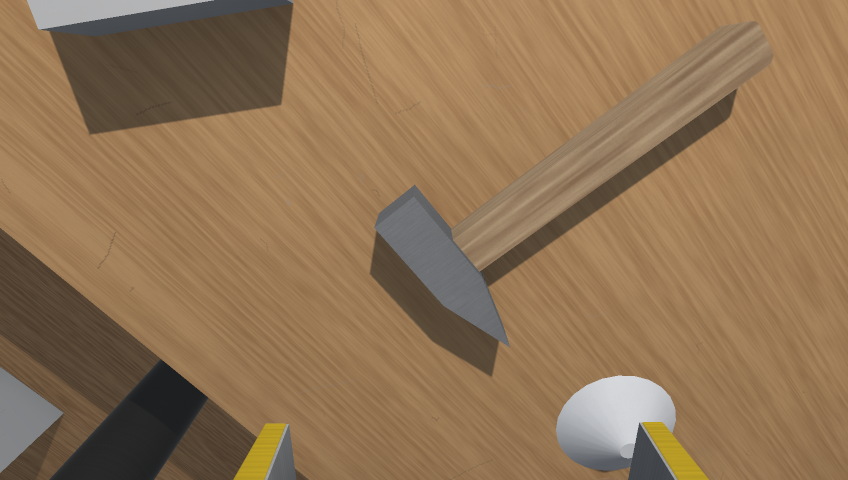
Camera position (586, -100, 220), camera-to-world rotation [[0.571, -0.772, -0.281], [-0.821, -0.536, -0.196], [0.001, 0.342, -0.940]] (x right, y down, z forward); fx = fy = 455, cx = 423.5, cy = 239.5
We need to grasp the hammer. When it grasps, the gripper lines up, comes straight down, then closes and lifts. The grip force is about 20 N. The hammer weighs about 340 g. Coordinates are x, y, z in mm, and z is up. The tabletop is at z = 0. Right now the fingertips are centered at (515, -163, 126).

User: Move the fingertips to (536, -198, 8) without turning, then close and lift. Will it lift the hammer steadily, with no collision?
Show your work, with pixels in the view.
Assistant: Open fingertips: (436, 277) and (613, 277)
Their height above the table: 8 mm
Way in: a finger hits the hammer at (437, 272).
Answer: No.
